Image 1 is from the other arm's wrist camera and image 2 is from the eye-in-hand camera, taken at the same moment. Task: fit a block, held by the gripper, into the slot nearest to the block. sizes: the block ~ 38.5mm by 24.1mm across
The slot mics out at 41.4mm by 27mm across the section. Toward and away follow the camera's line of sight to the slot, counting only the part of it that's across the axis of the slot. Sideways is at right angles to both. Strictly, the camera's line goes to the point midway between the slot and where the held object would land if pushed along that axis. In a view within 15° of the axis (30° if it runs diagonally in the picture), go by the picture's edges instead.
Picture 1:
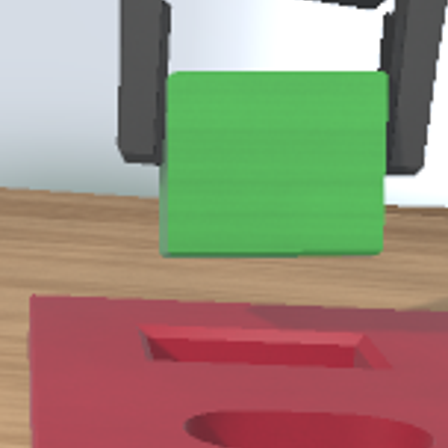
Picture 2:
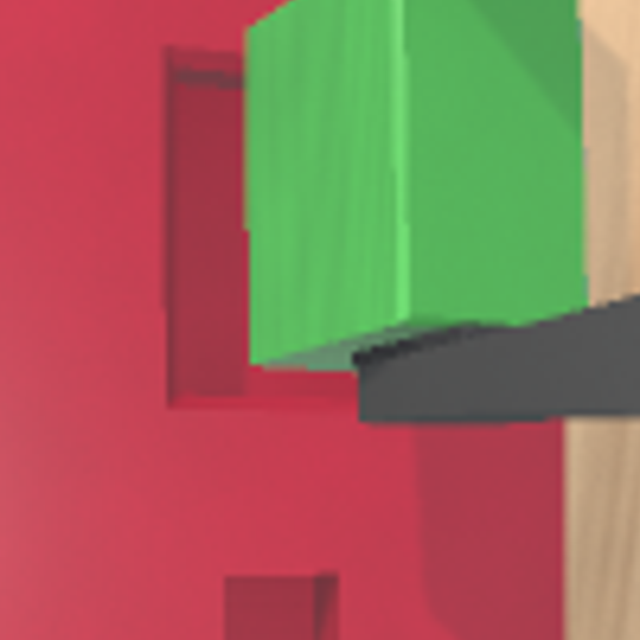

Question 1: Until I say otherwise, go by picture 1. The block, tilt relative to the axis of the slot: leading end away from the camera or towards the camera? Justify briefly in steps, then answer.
If it were straight, the block would be seen about 81° from end-on
It's seen about 90° from end-on
Its back end leans 90 - 81 = 9° away from the camera, so its leading end points towards the camera
Answer: Towards
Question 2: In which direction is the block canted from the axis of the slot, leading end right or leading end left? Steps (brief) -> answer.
Leading end at (267, 257)
30 mm back along its center line: (269, 83)
If it were straight, that would be at (282, 83)
The difference has a component of 12.2 px left
At about 5.58 px/mm, that's 12.2 / 5.58 = 2.2 mm
Its back end leans asin(2.2 / 30) = 4° that way, so its leading end points right
Answer: Right
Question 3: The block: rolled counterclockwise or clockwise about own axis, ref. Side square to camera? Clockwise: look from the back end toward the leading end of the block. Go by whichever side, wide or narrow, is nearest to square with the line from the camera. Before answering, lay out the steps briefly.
Across its leading end, its midline runs from (168, 257) to (366, 256)
Square to the camera, that would run from (168, 258) to (368, 256)
So it's rolled about 7° counterclockwise
Answer: Counterclockwise
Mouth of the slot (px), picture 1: (260, 346)
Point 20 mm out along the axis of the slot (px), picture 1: (269, 236)
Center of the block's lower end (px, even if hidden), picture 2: (333, 210)
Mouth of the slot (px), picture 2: (280, 234)
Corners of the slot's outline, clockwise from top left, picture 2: (179, 62), (376, 82), (377, 398), (180, 393)
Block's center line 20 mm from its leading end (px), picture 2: (433, 168)
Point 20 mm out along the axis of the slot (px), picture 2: (340, 203)
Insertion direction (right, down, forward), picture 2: [-0.33, 0.00, 0.94]
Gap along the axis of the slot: 16.3 mm
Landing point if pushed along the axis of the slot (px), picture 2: (285, 234)
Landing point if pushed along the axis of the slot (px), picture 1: (260, 345)
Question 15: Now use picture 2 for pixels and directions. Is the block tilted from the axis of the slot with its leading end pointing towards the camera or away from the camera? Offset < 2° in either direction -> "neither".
Towards
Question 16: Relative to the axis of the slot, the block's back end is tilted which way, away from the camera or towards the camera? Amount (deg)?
10° away
